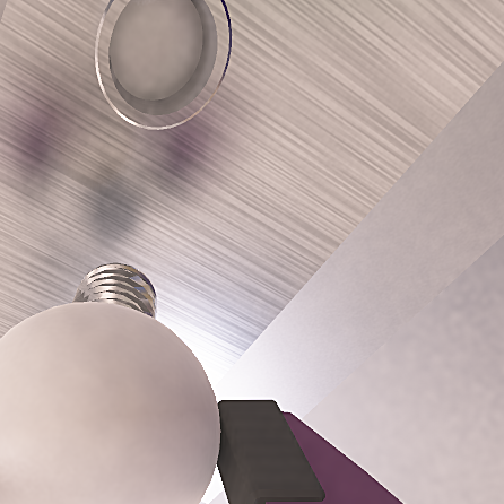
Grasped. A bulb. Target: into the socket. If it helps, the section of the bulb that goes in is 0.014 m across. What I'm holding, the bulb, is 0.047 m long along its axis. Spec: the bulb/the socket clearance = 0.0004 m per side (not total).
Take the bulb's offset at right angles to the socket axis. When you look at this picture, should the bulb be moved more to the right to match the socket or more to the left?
right

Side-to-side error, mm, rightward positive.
-11.4 mm

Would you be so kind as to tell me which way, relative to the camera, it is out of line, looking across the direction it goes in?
Away from the camera

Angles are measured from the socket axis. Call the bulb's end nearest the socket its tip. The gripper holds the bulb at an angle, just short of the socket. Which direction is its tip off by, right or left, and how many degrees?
Right, 6 degrees

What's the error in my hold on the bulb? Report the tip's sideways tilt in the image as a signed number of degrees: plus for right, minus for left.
6°
